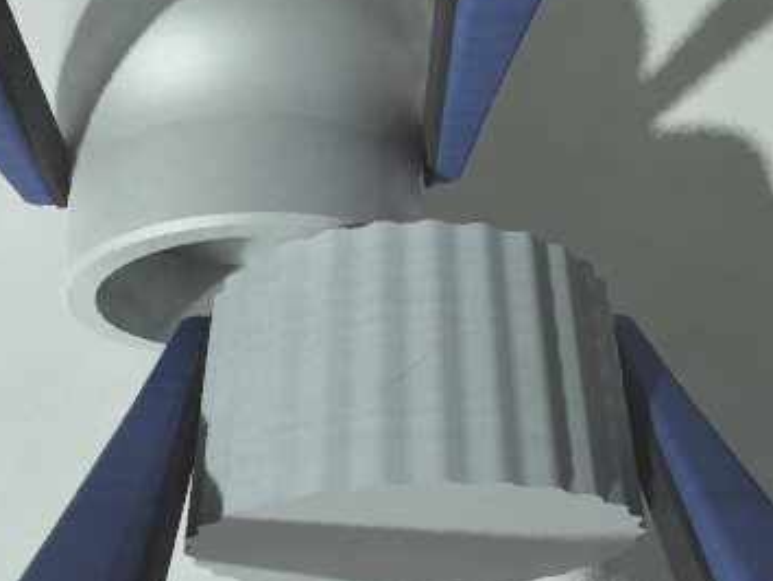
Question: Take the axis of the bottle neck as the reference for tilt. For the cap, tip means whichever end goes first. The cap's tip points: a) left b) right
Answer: b
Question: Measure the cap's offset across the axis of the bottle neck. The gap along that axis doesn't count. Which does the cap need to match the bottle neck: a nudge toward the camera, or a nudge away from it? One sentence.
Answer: It needs a nudge toward the camera.
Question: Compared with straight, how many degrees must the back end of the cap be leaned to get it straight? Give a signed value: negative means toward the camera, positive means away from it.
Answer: +4°
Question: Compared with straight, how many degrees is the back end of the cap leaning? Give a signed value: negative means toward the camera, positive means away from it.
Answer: -4°
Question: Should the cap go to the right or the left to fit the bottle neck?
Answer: It should go to the left.
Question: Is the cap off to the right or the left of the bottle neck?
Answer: It's off to the right.
